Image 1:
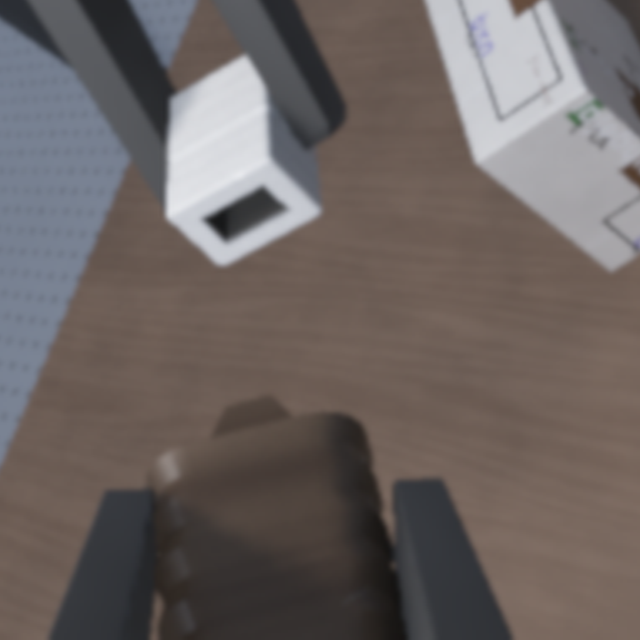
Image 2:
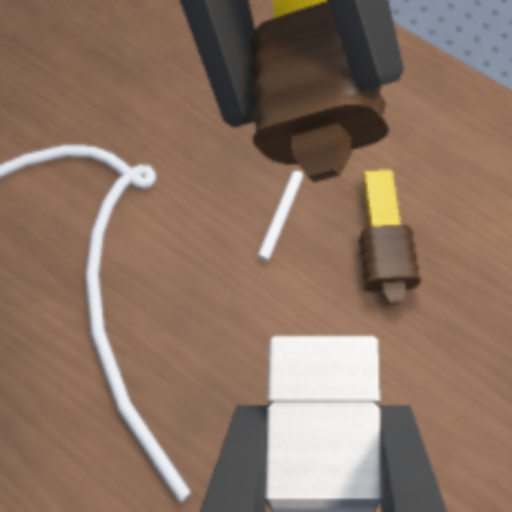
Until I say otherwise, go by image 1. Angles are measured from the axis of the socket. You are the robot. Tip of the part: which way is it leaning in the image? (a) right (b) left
b
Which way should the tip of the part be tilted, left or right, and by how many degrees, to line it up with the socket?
Right, 6 degrees
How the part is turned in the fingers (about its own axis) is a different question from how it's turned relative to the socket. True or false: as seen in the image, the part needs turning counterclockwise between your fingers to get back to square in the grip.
False
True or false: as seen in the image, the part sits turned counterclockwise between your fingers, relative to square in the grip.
True
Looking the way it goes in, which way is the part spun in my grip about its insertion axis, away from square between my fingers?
Counterclockwise
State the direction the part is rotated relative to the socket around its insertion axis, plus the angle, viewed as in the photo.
clockwise, 24°
